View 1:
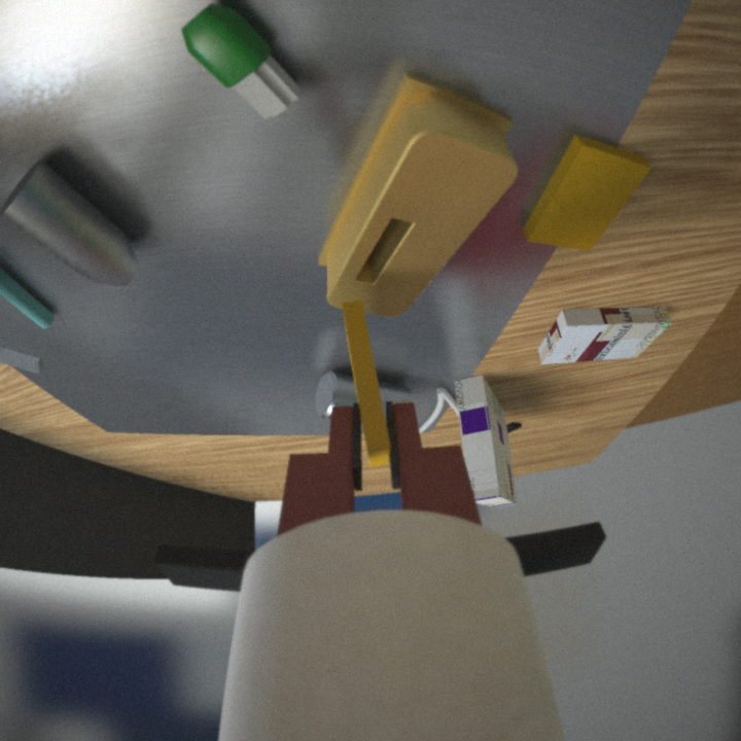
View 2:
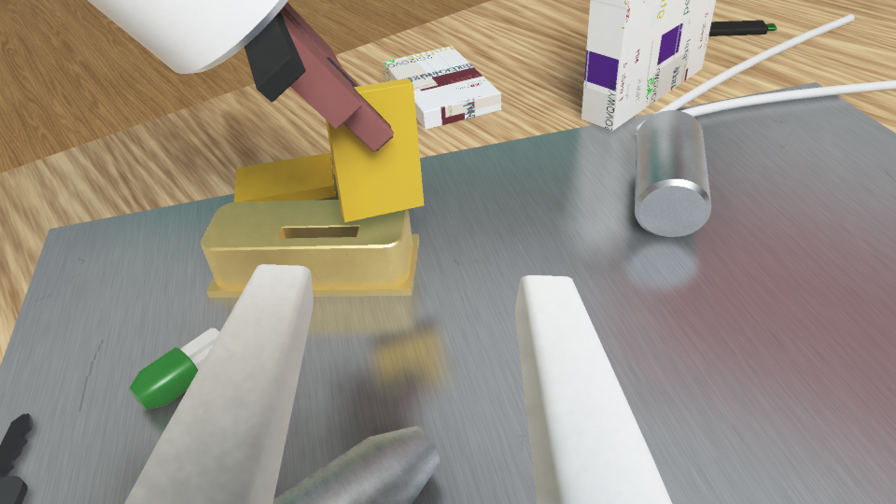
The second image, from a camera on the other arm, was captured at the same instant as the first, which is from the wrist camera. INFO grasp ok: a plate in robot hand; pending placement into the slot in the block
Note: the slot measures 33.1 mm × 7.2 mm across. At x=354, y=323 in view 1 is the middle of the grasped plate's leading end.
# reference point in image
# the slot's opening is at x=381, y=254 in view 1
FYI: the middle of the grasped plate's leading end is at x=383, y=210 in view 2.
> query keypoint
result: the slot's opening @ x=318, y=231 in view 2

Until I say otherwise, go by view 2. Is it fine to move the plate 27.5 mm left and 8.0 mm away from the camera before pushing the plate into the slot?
Not yet. Swing the plate's back end 2° left and 8° towards the camera, pivoting on its tip. Roll it 22° clockwise, as seen from its back end. Then make that move, and guide it straight in.
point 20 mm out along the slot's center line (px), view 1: x=385, y=304
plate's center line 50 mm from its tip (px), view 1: x=378, y=456
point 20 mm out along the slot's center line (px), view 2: x=309, y=192
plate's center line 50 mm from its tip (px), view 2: x=367, y=89
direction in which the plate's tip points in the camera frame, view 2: [0.06, 0.84, 0.55]
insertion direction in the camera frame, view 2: [0.07, 0.75, 0.66]
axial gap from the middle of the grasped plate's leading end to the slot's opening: 10.3 mm
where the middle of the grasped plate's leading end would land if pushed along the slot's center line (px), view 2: x=386, y=230
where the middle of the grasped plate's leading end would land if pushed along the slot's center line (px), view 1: x=353, y=301
